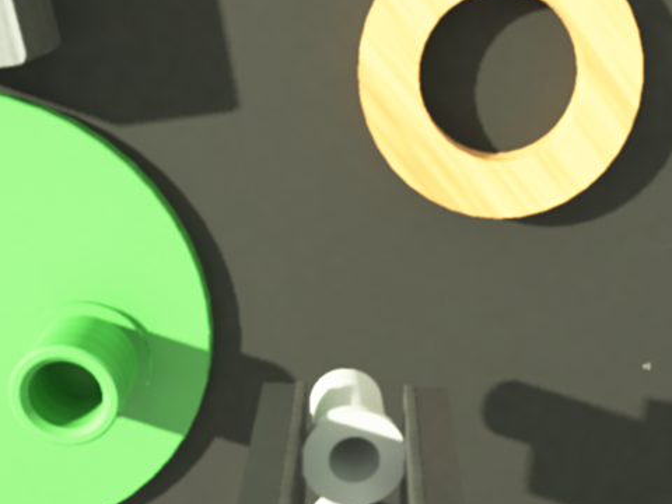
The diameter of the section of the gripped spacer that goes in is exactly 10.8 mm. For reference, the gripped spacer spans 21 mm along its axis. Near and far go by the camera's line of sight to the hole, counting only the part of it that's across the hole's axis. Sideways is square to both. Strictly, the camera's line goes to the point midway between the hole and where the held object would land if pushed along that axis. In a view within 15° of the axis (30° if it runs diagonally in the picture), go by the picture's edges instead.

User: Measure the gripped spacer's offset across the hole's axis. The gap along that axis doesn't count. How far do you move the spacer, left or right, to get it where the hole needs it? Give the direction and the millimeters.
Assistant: 40 mm left
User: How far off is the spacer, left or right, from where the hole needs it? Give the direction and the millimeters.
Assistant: 40 mm right
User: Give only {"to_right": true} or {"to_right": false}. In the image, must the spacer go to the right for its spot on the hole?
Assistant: {"to_right": false}
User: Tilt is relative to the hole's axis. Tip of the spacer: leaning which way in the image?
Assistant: Left
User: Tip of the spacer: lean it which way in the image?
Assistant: Right
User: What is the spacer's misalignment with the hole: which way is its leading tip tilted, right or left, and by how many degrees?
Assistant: Left, 4 degrees
